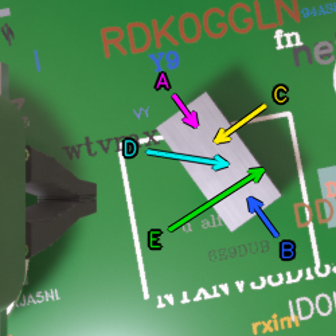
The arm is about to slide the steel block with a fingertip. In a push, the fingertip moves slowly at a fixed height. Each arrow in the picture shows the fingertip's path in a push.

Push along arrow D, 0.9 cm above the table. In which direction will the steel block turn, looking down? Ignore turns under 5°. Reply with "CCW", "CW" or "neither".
CW
